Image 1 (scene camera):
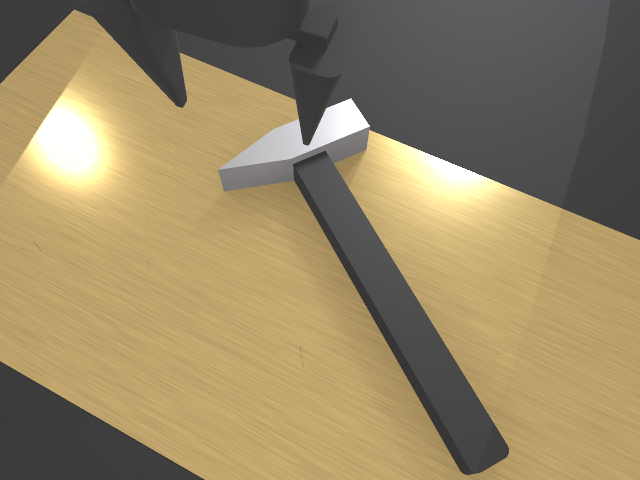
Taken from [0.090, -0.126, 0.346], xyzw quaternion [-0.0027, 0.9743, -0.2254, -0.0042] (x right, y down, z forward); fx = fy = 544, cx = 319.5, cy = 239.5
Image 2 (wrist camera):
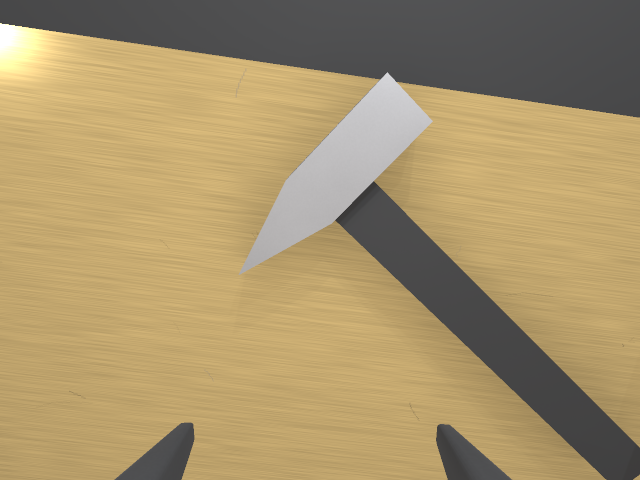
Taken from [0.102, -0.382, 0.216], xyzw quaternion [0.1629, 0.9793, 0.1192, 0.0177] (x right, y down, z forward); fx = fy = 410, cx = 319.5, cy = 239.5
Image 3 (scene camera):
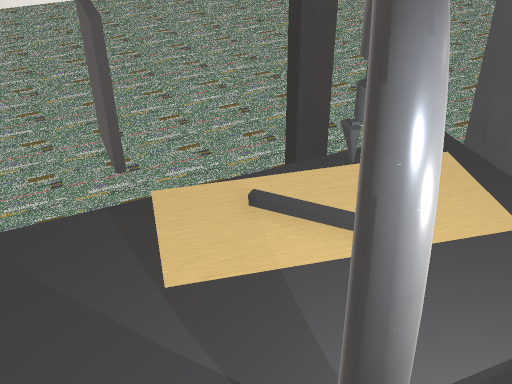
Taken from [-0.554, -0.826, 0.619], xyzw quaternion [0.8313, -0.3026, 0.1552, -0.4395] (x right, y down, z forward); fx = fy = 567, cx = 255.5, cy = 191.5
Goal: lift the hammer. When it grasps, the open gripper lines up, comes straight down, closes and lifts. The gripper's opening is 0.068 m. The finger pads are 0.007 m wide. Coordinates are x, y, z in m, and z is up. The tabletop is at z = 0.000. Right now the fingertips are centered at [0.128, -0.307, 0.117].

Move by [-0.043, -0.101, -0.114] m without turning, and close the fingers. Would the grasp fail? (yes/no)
yes

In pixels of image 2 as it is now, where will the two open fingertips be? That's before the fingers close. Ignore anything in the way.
[264, 76] and [404, 77]

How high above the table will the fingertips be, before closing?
0.003 m

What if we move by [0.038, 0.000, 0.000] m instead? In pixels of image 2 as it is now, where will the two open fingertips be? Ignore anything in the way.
[70, 469] and [307, 470]

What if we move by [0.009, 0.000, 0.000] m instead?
[164, 440] and [406, 442]
